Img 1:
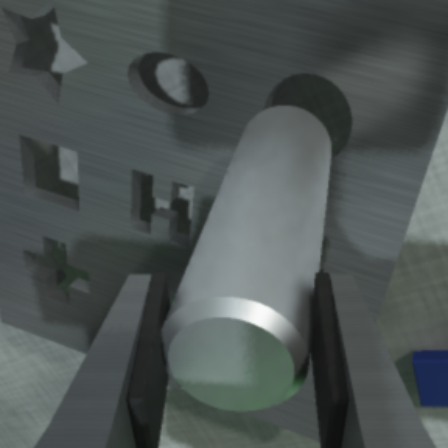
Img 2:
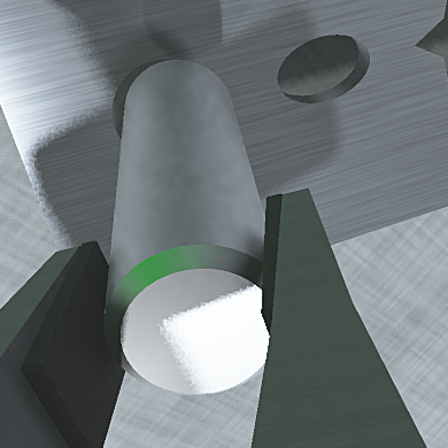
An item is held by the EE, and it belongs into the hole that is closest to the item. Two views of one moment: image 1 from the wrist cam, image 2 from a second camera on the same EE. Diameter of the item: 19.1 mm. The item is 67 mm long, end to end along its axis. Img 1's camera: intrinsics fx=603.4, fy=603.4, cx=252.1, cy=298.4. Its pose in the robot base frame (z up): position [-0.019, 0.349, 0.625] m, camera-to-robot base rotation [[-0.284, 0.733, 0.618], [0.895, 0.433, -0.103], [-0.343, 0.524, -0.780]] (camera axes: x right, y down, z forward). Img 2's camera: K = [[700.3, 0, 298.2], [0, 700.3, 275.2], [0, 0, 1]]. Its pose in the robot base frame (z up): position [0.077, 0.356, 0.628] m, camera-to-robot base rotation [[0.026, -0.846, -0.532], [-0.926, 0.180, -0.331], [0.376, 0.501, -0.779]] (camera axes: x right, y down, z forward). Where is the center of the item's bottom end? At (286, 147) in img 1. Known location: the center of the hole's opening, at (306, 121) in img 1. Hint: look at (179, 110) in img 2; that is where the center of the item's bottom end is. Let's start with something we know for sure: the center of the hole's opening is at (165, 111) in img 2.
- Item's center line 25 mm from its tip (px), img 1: (271, 203)
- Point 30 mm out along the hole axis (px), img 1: (261, 169)
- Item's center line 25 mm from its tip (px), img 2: (184, 166)
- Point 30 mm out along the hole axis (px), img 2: (207, 171)
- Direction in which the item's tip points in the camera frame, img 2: [-0.17, -0.53, 0.83]
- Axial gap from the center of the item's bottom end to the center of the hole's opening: 10 mm
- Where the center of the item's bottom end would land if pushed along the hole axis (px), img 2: (167, 94)
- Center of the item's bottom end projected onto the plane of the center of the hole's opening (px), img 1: (299, 133)
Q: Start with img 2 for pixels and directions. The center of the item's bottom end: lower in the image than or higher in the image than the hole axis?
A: Higher
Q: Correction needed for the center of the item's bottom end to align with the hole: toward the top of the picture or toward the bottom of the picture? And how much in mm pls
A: Down, 3 mm
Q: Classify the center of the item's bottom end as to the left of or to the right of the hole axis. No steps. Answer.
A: Right
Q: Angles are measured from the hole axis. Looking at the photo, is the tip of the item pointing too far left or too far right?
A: It's pointing too far right.
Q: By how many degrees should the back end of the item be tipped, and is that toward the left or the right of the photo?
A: 12°, toward the right.
